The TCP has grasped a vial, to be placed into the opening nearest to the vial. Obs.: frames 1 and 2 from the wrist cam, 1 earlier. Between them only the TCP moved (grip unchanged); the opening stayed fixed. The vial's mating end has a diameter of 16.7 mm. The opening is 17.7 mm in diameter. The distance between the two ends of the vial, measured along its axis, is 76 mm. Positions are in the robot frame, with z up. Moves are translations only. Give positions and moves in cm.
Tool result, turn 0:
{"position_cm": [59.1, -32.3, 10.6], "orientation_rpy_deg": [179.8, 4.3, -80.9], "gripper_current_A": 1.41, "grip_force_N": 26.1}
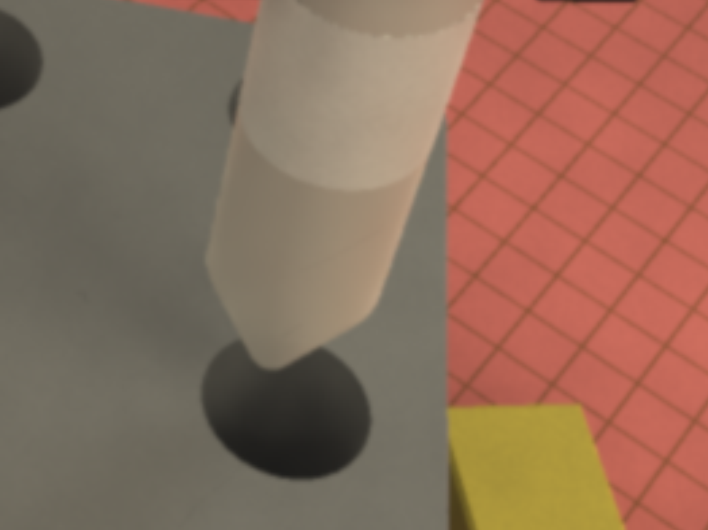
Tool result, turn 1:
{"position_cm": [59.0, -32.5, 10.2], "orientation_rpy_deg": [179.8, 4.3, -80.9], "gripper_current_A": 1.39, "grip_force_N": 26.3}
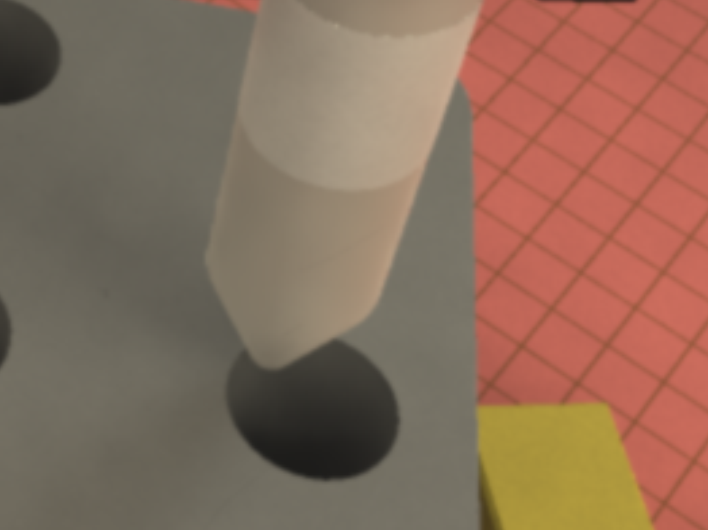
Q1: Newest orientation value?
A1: [179.8, 4.3, -80.9]
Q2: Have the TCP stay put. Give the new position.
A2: [59.0, -32.5, 10.2]
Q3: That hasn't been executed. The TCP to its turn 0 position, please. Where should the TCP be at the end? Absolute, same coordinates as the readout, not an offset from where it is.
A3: [59.1, -32.3, 10.6]
